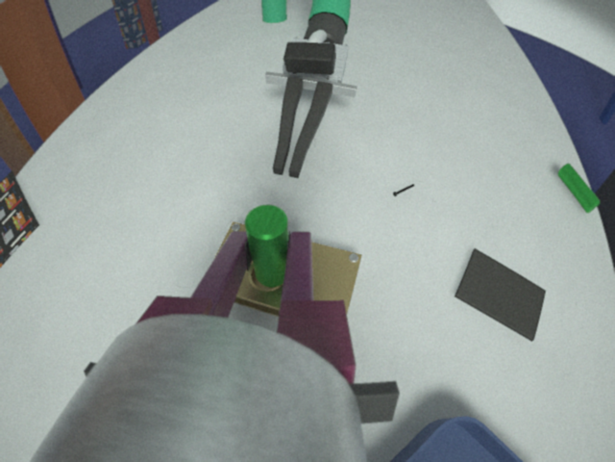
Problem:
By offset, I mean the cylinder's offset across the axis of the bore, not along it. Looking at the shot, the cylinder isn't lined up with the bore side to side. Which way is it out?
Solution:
Right
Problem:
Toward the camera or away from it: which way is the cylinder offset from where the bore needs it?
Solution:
Toward
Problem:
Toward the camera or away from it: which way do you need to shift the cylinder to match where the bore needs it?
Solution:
Away
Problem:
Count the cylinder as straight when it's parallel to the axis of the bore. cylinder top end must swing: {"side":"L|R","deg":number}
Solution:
{"side":"L","deg":2}
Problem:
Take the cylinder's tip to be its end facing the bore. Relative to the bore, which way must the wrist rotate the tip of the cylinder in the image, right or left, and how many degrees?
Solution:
Right, 2 degrees
